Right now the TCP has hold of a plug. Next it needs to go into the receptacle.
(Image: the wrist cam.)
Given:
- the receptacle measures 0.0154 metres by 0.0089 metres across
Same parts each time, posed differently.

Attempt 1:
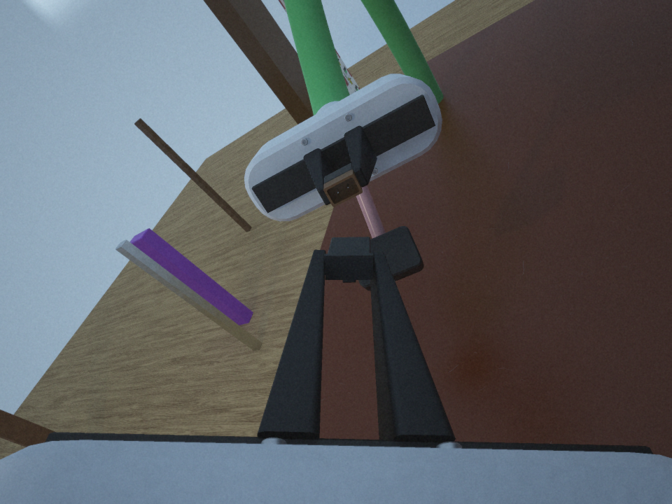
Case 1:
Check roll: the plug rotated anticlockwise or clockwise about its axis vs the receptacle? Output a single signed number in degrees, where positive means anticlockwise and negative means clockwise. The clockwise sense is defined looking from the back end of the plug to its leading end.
-25

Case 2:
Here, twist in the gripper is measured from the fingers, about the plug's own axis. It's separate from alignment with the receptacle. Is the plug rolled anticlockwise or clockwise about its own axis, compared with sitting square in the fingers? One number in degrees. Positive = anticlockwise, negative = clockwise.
5
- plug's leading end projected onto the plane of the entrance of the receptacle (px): (345, 195)

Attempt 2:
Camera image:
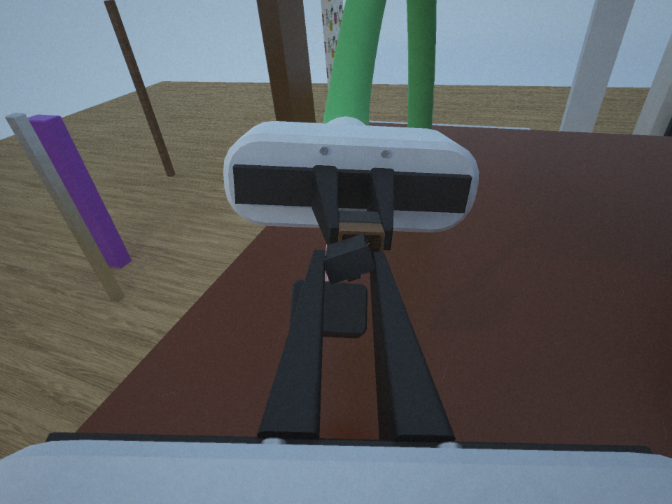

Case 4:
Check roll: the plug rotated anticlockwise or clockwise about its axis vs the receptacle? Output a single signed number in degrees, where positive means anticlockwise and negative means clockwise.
22

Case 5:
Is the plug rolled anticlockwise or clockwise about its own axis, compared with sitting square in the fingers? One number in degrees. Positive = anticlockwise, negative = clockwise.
22
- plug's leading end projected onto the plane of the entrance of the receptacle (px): (347, 245)

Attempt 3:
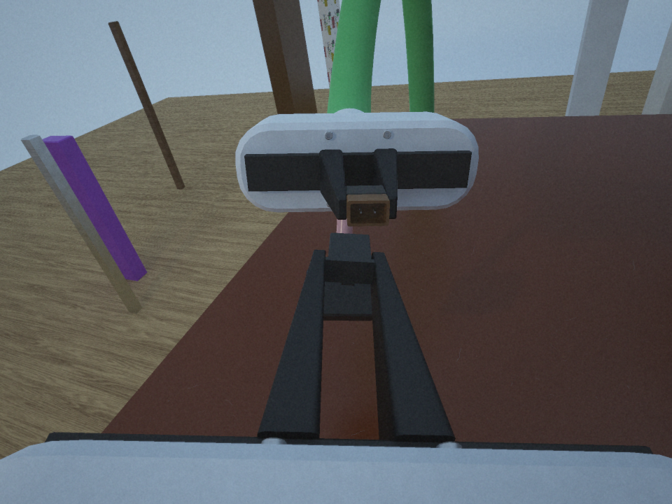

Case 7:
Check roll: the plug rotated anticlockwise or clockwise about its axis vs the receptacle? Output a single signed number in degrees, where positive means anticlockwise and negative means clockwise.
-4

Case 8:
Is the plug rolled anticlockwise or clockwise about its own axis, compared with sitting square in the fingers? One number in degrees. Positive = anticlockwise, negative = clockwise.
0
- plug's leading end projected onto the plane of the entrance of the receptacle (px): (347, 224)

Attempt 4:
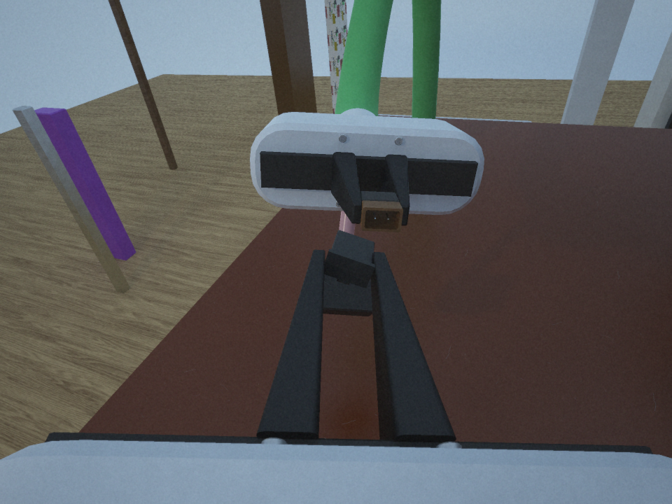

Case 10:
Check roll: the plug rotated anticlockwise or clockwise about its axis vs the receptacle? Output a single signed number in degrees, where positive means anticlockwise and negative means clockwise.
-15

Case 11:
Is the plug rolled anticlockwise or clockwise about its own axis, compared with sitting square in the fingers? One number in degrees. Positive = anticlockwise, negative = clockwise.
-15
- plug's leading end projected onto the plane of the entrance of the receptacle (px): (350, 218)

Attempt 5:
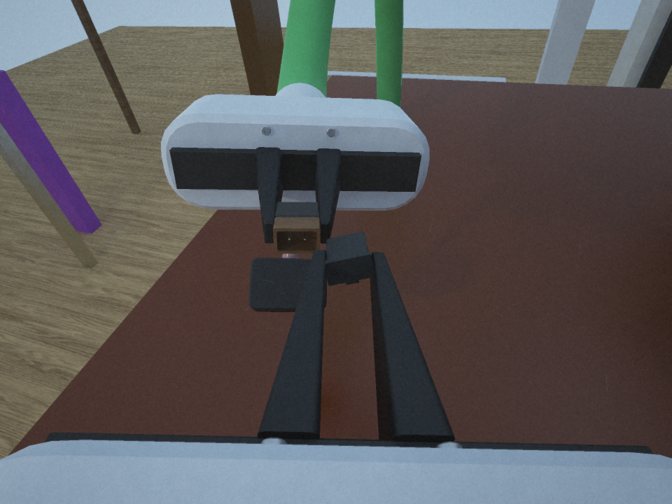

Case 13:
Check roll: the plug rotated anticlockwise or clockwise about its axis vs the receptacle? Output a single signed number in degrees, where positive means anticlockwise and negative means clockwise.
15

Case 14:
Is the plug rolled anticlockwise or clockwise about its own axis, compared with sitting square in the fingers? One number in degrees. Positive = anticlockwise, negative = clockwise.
16
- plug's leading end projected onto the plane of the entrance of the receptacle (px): (346, 241)

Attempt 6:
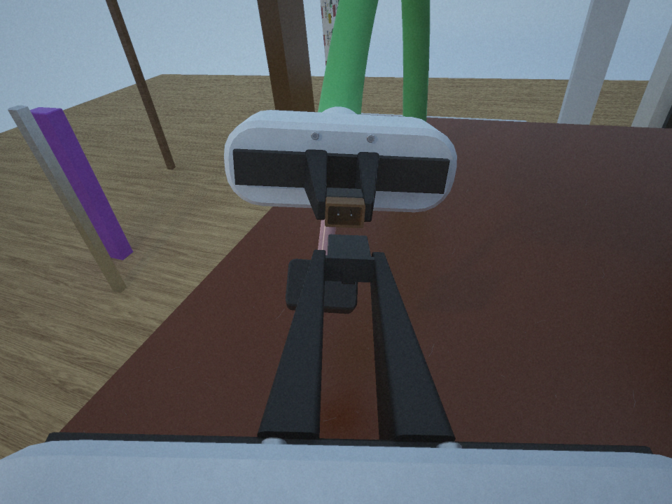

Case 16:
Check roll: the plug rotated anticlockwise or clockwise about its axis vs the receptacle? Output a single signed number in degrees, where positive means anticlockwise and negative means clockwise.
0

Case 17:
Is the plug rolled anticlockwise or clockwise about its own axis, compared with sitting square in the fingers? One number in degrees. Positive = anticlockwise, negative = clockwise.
0
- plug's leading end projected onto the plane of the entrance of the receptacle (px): (344, 216)

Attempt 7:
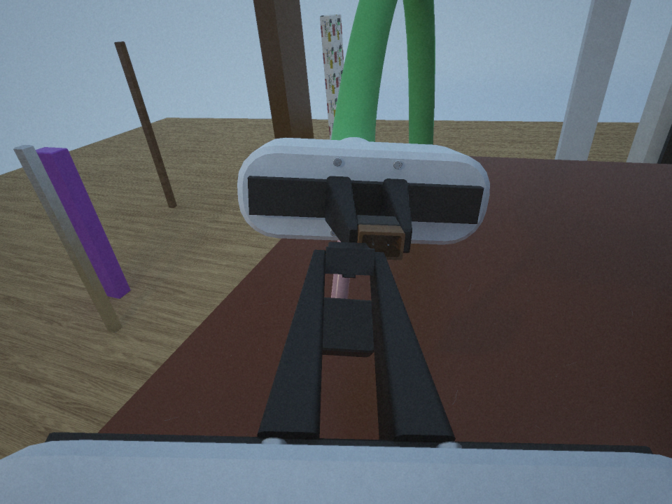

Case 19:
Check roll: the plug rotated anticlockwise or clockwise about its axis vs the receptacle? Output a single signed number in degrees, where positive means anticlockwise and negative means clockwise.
0

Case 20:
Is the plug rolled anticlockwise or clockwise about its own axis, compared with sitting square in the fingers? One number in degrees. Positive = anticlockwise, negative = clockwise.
0
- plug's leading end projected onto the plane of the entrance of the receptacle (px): (346, 250)

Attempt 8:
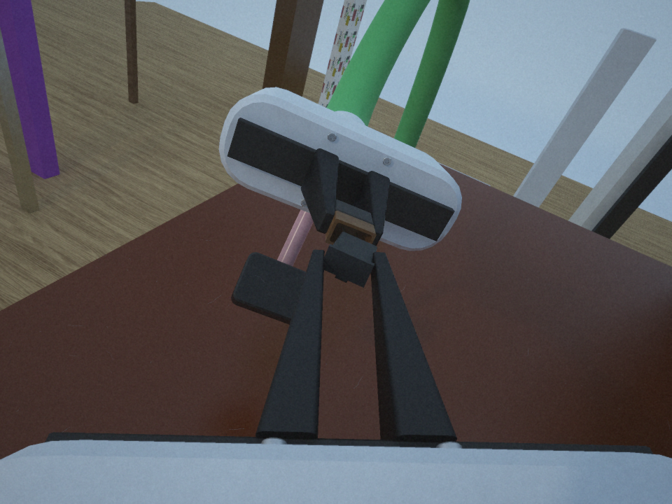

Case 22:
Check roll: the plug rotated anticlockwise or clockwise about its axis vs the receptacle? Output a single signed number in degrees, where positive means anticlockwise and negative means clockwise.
3

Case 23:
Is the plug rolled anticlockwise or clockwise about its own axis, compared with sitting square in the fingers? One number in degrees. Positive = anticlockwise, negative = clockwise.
-18
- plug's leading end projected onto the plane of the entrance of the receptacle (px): (354, 239)
